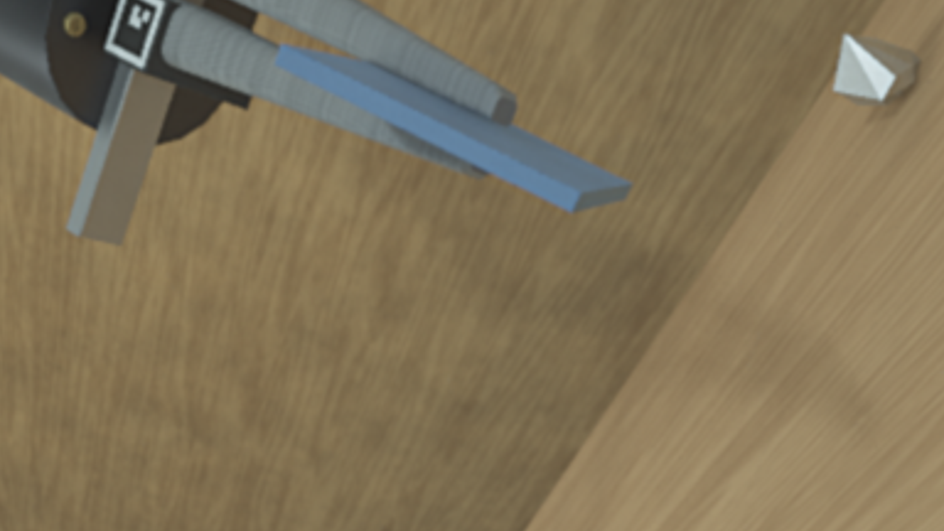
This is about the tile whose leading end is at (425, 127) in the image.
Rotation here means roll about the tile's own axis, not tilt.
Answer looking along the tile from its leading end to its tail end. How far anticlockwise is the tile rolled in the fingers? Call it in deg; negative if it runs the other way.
-2
